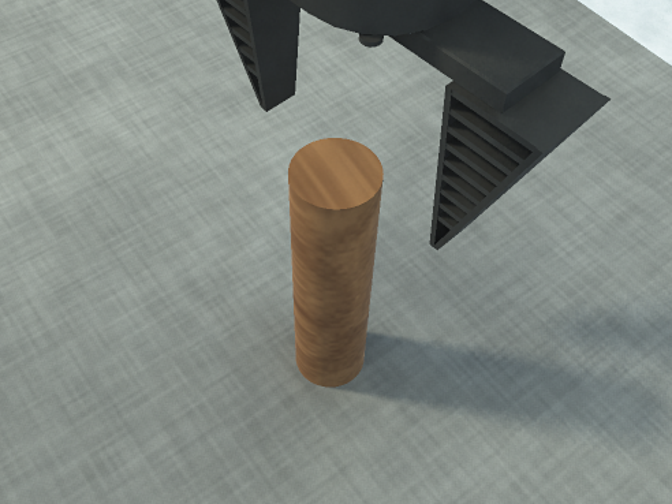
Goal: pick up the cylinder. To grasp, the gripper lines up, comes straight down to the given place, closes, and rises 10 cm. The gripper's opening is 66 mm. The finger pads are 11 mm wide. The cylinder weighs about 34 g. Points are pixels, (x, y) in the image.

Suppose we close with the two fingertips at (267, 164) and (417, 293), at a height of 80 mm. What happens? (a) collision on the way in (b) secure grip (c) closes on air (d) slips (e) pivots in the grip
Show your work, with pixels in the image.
Way in: clear.
The fingers overlap it by 25 mm from their tips.
Width at the pads: 25 mm
Once gripped, the pads press on it head-on.
Weight: about 34 g
Center of mass: (332, 279), 1 mm horizontally from the middle of where it's gripped
The pads can hold that.
Answer: b
